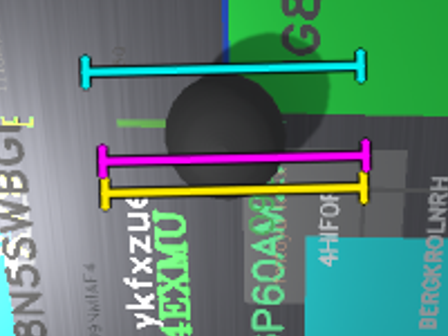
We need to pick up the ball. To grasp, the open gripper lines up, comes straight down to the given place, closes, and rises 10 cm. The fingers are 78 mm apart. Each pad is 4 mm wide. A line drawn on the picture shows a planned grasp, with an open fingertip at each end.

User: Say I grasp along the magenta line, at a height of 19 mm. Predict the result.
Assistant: It's held firmly, and lifts cleanly.
